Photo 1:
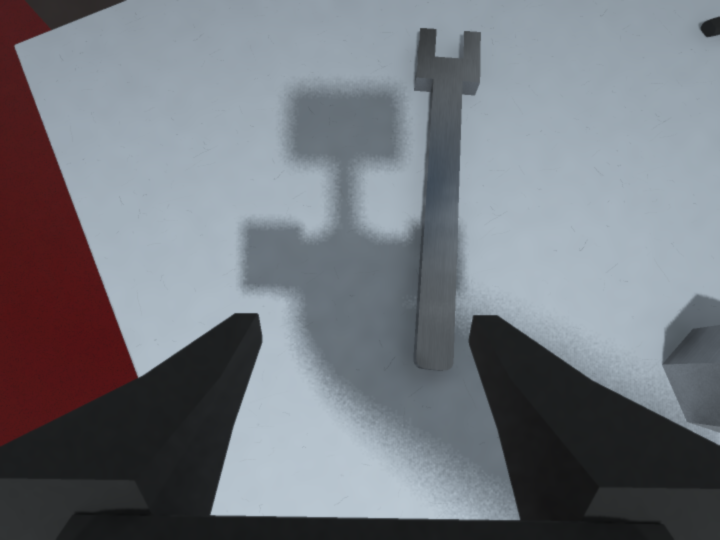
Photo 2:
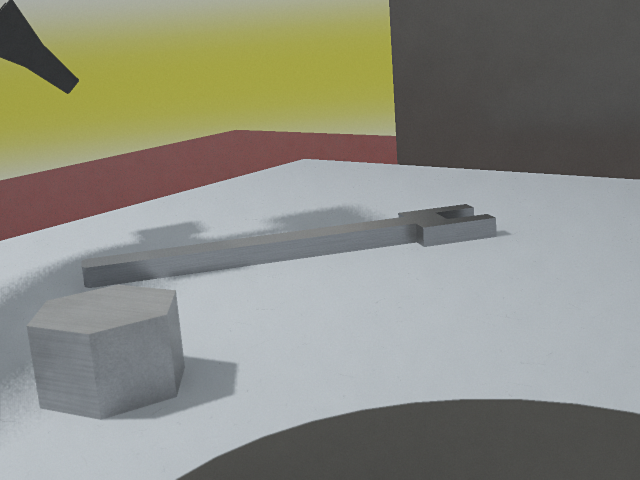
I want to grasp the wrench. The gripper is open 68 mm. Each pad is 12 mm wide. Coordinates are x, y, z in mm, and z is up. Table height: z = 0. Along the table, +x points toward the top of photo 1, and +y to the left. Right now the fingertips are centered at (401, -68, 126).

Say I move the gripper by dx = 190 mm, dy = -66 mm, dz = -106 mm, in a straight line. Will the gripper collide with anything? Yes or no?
No

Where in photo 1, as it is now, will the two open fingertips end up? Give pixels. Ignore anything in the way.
(405, 97) and (494, 97)

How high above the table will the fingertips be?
20 mm

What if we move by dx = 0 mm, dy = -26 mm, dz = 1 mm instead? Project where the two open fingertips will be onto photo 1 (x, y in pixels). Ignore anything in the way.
(338, 325) and (552, 327)

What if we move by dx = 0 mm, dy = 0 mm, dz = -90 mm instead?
(305, 347) and (424, 348)

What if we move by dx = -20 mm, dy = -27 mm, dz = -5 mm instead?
(344, 389) and (556, 392)

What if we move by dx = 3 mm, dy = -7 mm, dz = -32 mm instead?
(300, 328) and (464, 329)

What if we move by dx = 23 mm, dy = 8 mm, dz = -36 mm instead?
(269, 284) and (422, 285)

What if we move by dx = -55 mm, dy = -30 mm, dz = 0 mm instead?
(352, 524) and (599, 528)

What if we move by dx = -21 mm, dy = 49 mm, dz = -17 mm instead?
(131, 392) and (321, 394)
